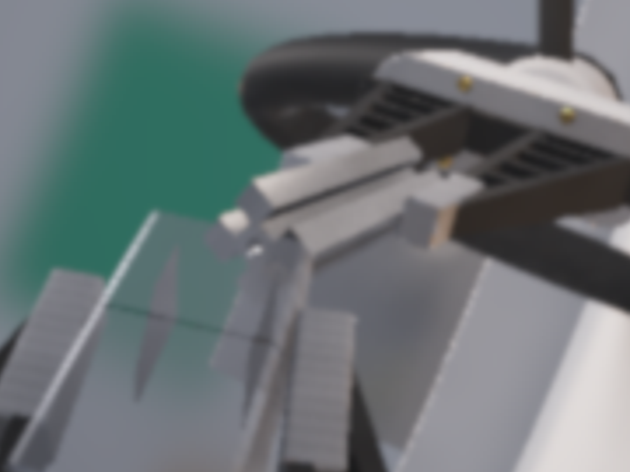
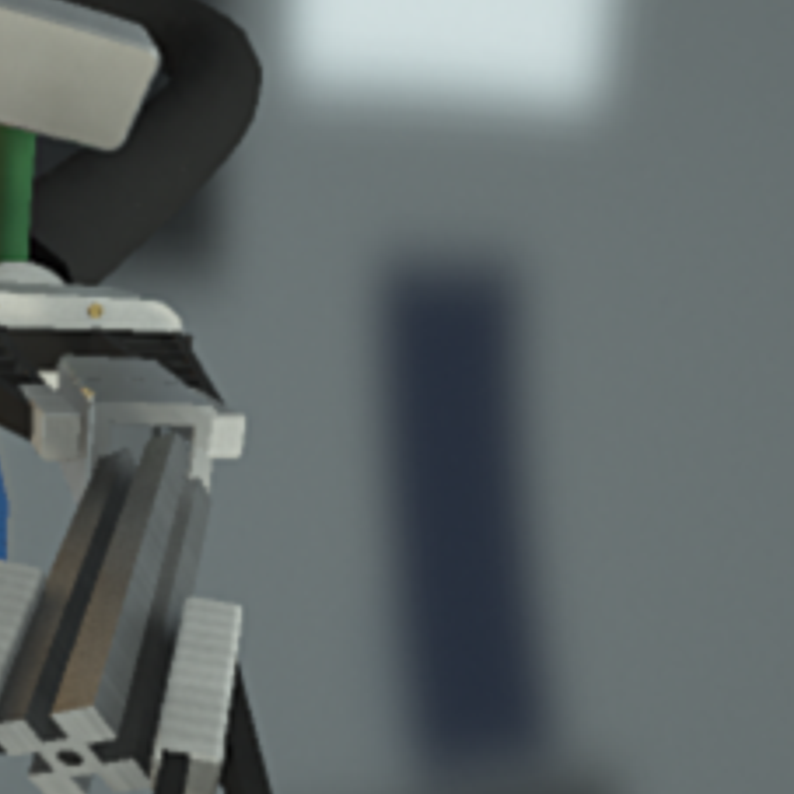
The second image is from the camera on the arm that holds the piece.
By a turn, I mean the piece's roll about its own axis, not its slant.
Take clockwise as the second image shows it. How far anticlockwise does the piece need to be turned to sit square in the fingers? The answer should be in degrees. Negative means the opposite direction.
-31.4

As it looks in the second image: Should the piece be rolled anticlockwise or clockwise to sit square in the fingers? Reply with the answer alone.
clockwise

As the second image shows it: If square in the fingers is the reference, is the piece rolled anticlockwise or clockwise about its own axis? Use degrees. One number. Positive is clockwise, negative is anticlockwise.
-31.4
